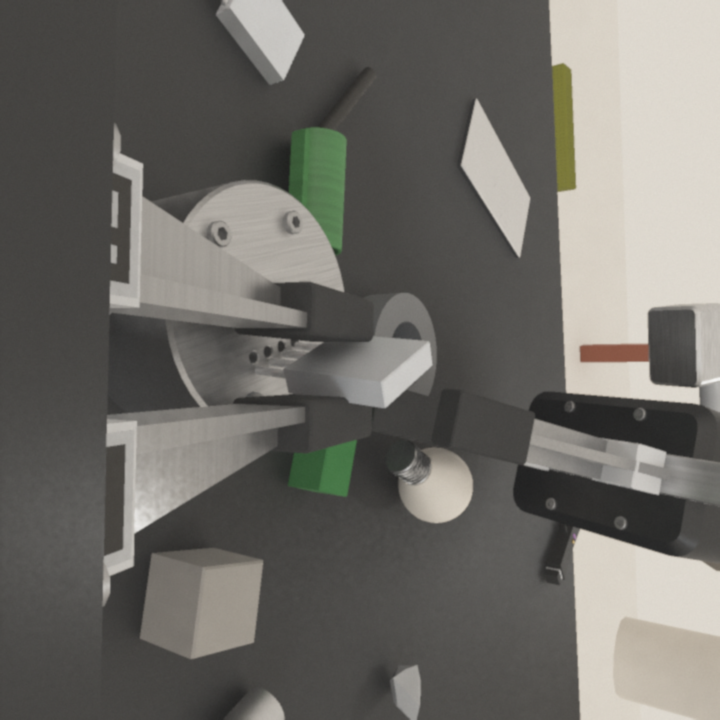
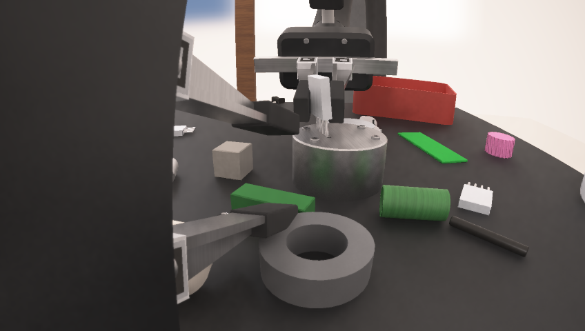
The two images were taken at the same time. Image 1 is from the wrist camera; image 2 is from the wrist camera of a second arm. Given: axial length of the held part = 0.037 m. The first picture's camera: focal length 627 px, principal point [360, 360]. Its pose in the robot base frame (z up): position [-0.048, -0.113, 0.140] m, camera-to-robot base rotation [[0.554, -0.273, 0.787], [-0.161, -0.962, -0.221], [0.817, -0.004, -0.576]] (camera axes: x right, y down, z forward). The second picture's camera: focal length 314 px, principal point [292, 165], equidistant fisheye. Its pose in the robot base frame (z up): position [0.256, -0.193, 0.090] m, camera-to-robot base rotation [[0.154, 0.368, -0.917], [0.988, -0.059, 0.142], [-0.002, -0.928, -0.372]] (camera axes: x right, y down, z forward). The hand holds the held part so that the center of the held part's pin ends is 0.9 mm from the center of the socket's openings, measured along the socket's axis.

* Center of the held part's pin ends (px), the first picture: [278, 357]
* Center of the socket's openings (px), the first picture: [275, 349]
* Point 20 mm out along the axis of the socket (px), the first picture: [339, 347]
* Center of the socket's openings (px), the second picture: [325, 133]
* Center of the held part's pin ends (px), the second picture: [322, 132]
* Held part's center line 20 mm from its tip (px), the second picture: [320, 102]
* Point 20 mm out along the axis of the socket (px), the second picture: [326, 104]
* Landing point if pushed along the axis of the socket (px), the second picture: [322, 133]
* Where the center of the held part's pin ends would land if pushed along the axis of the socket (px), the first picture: [275, 357]
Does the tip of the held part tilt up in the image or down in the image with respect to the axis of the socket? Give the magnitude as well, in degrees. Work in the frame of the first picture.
6 deg up
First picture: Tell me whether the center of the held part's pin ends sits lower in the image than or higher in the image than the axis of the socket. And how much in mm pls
2 mm lower
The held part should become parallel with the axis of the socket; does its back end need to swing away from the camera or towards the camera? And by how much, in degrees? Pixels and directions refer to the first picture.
2 deg towards
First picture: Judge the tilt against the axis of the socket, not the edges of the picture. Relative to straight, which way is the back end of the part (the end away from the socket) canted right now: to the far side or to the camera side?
Far side
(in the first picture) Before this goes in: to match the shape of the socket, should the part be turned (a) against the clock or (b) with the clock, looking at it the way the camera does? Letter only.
b
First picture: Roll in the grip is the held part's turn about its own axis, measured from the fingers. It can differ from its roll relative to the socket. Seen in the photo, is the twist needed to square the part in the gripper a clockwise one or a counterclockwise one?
It's a clockwise twist.
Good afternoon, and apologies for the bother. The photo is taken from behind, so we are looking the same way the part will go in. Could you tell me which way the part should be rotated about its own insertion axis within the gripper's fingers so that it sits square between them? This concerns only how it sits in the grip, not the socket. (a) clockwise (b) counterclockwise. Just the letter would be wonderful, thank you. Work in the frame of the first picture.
a
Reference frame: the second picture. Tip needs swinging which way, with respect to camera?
Toward the camera.
